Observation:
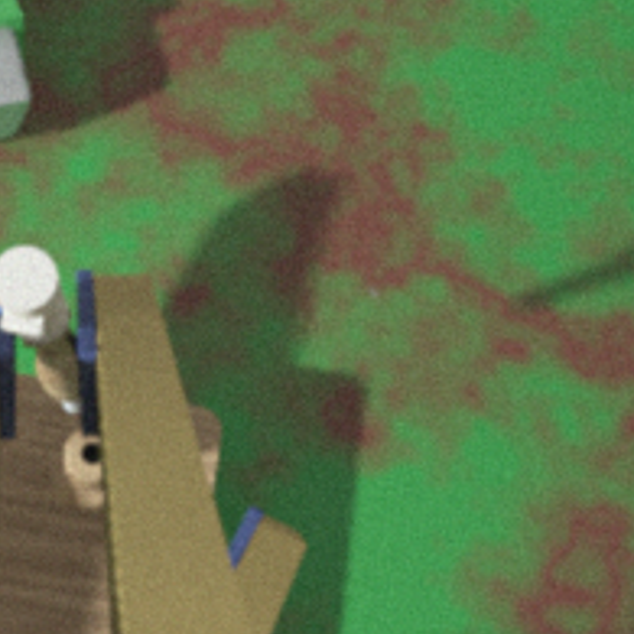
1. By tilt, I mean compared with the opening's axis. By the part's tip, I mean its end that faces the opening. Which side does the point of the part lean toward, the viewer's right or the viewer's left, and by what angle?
The viewer's right, 4.3°

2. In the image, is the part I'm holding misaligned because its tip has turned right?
Yes

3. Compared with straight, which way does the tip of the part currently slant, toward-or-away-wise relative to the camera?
Away from the camera

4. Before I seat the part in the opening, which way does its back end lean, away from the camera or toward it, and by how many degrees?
Toward the camera, by 9.1 degrees.

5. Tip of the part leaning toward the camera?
No

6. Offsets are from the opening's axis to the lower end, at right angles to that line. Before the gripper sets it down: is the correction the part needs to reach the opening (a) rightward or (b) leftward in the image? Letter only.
a

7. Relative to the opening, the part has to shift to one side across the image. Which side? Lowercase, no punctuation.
right

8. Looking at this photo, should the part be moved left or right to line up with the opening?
It should be moved right.
